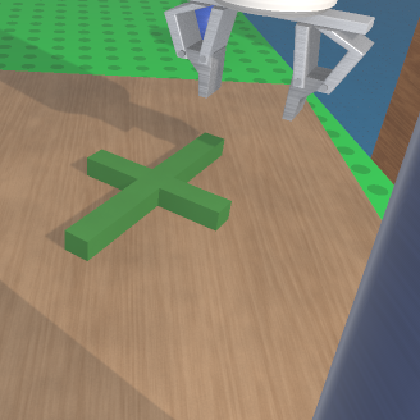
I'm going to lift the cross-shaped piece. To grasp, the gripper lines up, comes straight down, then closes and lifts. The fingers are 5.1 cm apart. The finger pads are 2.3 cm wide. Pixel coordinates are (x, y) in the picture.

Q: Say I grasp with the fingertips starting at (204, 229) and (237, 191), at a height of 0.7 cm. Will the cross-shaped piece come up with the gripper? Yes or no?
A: Yes
